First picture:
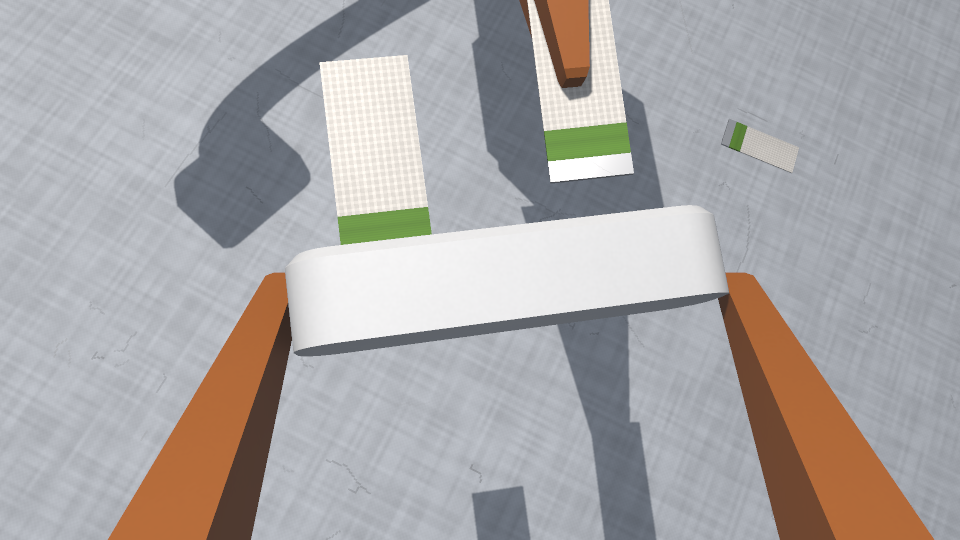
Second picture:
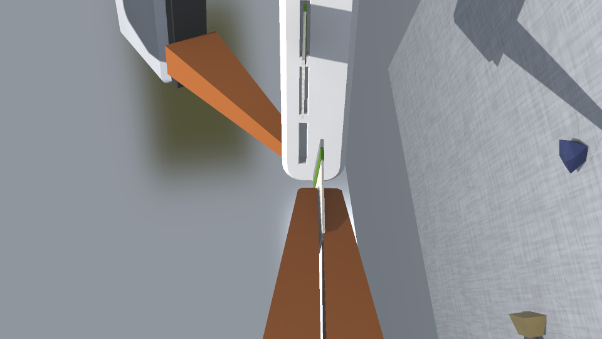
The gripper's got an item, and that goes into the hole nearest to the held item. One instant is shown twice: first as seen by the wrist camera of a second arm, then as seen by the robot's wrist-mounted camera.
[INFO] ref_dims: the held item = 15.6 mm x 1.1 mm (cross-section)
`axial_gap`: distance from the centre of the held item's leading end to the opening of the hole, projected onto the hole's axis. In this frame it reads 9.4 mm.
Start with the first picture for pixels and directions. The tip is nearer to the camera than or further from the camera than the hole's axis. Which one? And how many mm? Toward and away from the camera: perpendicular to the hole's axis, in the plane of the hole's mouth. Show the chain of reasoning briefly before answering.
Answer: The first picture: tip at (591,178), hole at (616,219)
The second picture: tip at (318,158), hole at (303,144)
Let g be the gap along the axis, d the offset away from the first picture's camera, and s the offset to the right in the first picture
s ≈ -3.0 mm
In the first picture it looks 8.4 mm out along the axis: 0.98 g - 0.19 d = 8.4
In the second picture it looks 5.0 mm across the axis (right is positive): 0.96 d - 0.29 s = 5.0
Solving: g = 9.4 mm, d = 4.3 mm
Final answer: further, 4.3 mm

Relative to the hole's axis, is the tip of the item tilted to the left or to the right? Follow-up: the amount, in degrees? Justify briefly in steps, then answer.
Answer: Tip at (591,178)
10 mm back along its center line: (585,127)
If it were straight, that would be at (583,127)
The difference has a component of 1.8 px to the right
At about 5.36 px/mm, that's 1.8 / 5.36 = 0.3 mm
Its rear end leans asin(0.3 / 10) = 2° that way, so its tip points to the left
Final answer: left, 2 deg

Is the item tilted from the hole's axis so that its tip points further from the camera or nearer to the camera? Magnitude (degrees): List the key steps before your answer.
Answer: Tip at (591,178)
10 mm back along its center line: (585,127)
If it were straight, that would be at (583,127)
The difference has a component of 0.1 px further from the camera
At about 1.65 px/mm, that's 0.1 / 1.65 = 0.1 mm
Its rear end leans asin(0.1 / 10) = 1° that way, so its tip points nearer to the camera
Final answer: nearer, 1 deg

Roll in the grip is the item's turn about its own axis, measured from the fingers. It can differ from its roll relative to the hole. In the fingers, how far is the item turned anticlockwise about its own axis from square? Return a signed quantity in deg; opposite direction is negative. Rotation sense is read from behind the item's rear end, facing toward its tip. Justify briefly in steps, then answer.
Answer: Across its tip, its midline runs from (550,183) to (633,174)
Square in the fingers, that would run from (551,181) to (632,175)
So it's rolled about 7° clockwise
Final answer: -7

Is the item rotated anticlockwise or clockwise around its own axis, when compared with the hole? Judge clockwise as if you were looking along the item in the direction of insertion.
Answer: clockwise

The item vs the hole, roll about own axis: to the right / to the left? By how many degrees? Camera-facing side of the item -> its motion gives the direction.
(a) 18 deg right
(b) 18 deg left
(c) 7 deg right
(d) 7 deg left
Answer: d
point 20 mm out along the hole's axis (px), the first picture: (597,114)
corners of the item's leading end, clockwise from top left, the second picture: (320,138), (323,139), (316,175), (312,175)
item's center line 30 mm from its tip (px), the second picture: (318,227)
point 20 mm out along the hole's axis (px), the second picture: (302,182)
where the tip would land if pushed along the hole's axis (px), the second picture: (317,140)
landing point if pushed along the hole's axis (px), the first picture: (600,227)
